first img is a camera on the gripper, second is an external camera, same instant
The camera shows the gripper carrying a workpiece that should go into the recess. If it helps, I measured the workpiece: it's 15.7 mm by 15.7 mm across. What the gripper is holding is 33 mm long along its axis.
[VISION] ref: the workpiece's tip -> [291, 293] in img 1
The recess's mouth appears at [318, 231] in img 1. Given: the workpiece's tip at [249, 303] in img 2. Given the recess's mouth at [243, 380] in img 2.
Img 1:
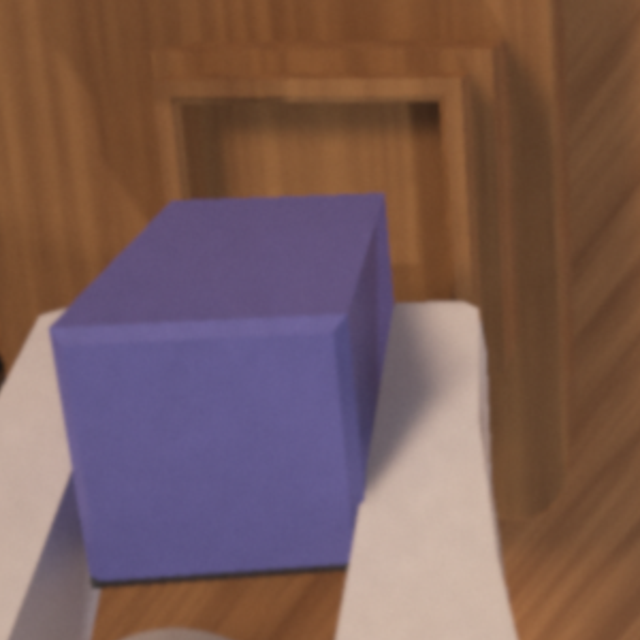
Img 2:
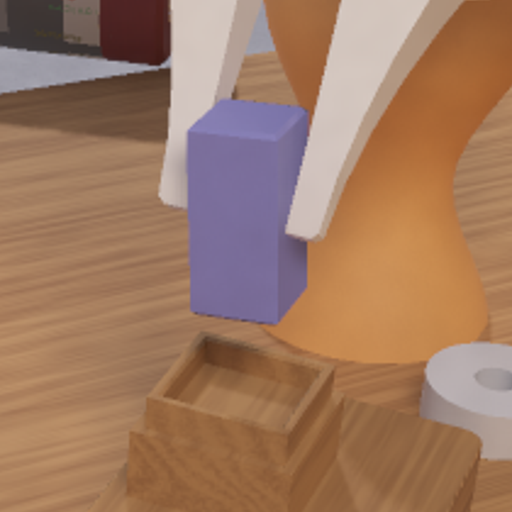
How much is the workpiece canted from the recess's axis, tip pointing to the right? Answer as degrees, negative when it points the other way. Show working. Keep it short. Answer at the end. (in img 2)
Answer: Tip at [249, 303]
30 mm back along its center line: [247, 136]
If it were straight, that would be at [265, 142]
The difference has a component of 17.8 px to the left
At about 6.09 px/mm, that's 17.8 / 6.09 = 2.9 mm
Its back end leans asin(2.9 / 30) = 6° that way, so its tip points to the right
Answer: 6

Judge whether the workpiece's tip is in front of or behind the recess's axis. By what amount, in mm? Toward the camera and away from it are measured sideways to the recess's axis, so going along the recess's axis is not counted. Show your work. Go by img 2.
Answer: Img 2: tip at [249, 303], recess at [243, 380]
Img 1: tip at [291, 293], recess at [318, 231]
Let g be the gap along the axis, d the offset away from img 2's camera, and s the offset to the right in img 2
s ≈ -0.2 mm
In img 2 it looks 13.3 mm out along the axis: 0.86 g + 0.52 d = 13.3
In img 1 it looks 2.2 mm across the axis (down is positive): 0.93 d - 0.36 s = 2.2
Solving: g = 14.1 mm, d = 2.3 mm
Answer: 2.3 mm behind

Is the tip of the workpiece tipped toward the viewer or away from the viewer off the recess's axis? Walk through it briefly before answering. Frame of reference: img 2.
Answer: Tip at [249, 303]
30 mm back along its center line: [247, 136]
If it were straight, that would be at [265, 142]
The difference has a component of 5.7 px away from the viewer
At about 2.55 px/mm, that's 5.7 / 2.55 = 2.2 mm
Its back end leans asin(2.2 / 30) = 4° that way, so its tip points toward the viewer
Answer: Toward

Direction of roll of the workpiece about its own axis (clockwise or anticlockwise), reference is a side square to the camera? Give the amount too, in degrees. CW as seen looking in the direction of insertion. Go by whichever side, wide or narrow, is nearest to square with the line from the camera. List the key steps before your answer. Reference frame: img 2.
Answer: Across its tip, its midline runs from [211, 298] to [288, 309]
Square to the camera, that would run from [208, 304] to [290, 303]
So it's rolled about 20° clockwise
Answer: 20° clockwise
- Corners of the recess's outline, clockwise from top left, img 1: [177, 104], [438, 102], [452, 350], [205, 353]
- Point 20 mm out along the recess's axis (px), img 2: [252, 280]
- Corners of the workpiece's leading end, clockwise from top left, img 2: [225, 282], [301, 293], [274, 325], [196, 314]
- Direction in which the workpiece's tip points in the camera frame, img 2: [0.01, 0.84, 0.54]
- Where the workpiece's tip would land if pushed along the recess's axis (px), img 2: [242, 373]
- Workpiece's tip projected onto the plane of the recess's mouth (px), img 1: [331, 255]

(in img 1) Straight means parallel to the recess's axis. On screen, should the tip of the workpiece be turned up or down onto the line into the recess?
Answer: down

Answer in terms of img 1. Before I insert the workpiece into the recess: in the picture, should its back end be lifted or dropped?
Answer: Lifted
